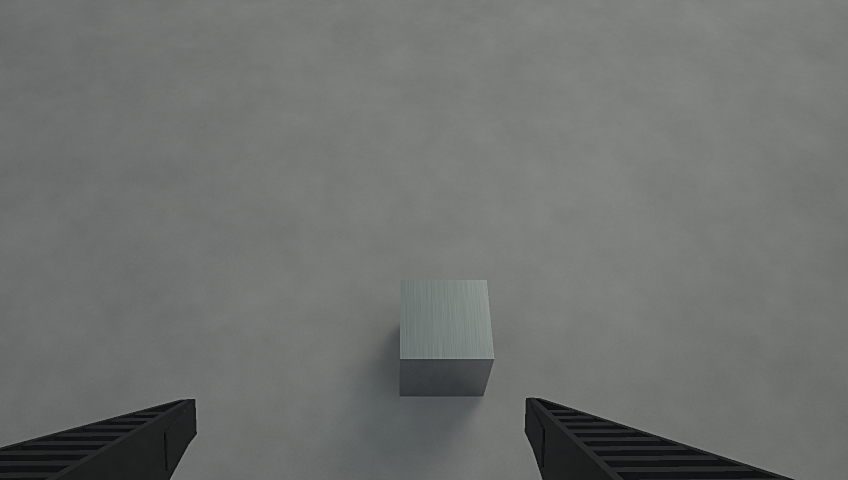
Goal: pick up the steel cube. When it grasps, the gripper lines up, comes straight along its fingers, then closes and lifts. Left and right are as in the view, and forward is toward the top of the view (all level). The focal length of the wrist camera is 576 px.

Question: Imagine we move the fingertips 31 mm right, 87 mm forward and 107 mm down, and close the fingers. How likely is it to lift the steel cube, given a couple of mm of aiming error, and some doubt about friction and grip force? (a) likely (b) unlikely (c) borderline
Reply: a

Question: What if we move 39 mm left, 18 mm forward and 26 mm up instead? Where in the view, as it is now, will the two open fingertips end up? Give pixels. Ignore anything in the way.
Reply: [21, 301] and [378, 302]

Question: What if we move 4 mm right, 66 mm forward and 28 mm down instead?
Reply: [272, 267] and [504, 268]

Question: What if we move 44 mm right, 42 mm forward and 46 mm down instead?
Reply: [379, 353] and [608, 352]

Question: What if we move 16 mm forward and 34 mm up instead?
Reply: [172, 291] and [542, 292]

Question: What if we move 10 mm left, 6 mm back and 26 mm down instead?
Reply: [180, 469] and [476, 466]
